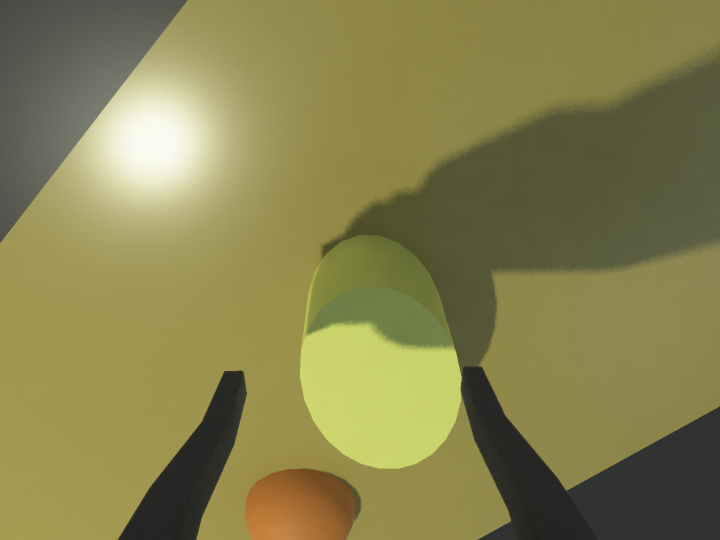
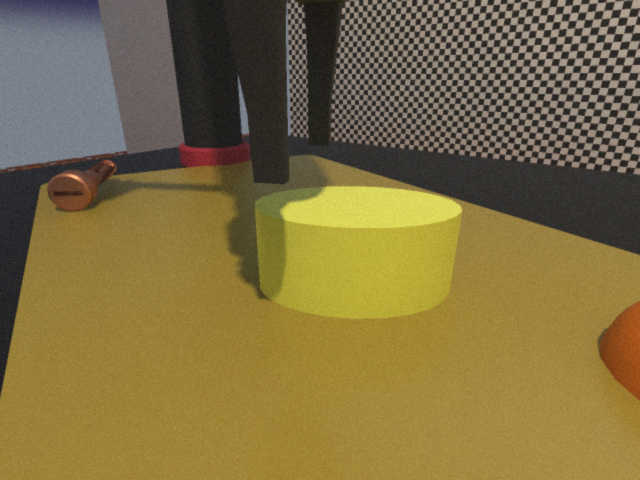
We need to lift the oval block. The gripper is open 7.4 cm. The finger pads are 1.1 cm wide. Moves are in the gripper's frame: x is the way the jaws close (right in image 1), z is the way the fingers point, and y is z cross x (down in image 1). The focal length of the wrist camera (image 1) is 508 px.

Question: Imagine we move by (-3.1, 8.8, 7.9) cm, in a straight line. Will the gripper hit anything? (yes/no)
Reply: yes

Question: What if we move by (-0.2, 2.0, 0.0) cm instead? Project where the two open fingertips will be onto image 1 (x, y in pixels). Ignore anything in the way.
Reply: (247, 425) and (451, 421)

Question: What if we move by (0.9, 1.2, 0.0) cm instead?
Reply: (275, 407) and (484, 403)

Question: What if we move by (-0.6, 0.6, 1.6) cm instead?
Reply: (237, 367) and (434, 364)

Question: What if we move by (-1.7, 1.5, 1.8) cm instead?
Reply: (212, 382) and (404, 379)

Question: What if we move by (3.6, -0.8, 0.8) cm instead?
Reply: (350, 347) and (561, 343)

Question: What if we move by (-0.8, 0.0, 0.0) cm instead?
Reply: (221, 383) and (438, 379)

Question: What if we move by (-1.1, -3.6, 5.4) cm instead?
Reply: (231, 221) and (416, 218)

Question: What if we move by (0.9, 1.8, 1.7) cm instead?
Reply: (280, 386) and (470, 382)
